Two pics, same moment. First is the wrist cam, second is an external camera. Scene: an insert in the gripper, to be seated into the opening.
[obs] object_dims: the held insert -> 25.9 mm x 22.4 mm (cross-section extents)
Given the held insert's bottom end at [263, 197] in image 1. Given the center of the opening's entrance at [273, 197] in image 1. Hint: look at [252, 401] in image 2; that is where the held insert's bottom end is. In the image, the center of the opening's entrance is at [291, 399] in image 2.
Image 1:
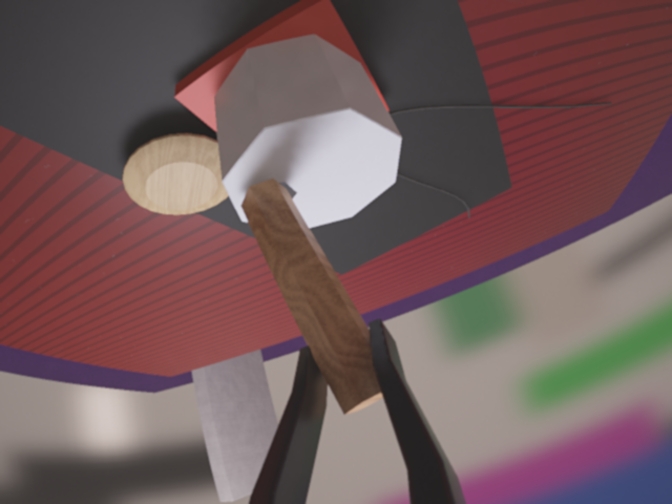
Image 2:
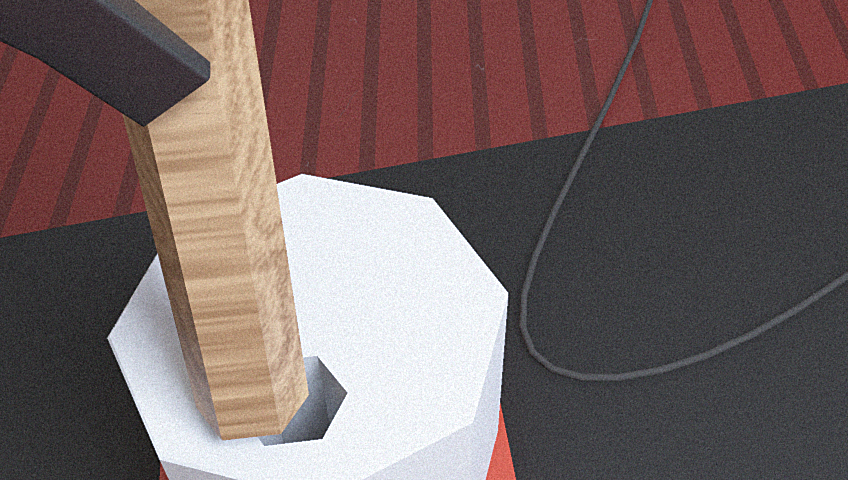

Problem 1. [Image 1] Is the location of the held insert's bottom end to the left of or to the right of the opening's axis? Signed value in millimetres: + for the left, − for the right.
+5.2
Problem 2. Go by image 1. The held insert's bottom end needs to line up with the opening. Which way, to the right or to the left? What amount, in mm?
Right, 5.2 mm
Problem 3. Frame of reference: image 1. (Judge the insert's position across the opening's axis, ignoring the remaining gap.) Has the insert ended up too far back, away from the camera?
No
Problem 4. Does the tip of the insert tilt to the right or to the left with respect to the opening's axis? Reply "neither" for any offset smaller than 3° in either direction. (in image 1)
Left
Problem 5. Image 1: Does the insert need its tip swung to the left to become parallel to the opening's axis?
No
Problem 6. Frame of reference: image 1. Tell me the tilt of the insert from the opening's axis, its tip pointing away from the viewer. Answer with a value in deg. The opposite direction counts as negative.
+6
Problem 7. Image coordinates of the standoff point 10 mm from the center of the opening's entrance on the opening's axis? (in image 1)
[277, 212]
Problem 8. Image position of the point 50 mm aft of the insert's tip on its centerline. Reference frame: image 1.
[303, 272]
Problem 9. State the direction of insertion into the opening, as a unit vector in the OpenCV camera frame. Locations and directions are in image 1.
[-0.27, -0.86, 0.43]
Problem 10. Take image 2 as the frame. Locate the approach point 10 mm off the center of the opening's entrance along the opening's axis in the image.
[286, 376]
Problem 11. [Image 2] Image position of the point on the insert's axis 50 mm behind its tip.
[217, 224]
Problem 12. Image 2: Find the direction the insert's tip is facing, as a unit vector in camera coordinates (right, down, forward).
[0.04, 0.81, 0.59]
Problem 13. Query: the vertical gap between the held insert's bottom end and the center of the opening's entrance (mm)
3.7 mm
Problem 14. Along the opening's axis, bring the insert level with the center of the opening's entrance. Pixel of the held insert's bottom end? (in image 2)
[255, 409]
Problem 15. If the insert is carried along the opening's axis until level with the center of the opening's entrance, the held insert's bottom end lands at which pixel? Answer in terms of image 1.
[262, 191]
